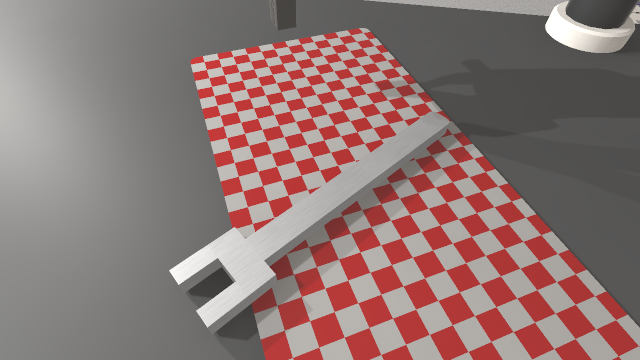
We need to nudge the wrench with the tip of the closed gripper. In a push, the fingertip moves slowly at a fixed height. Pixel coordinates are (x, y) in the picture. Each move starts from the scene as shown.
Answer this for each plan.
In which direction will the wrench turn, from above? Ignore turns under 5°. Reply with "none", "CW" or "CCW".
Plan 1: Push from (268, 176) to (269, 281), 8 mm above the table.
CCW
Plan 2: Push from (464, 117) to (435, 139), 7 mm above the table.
none
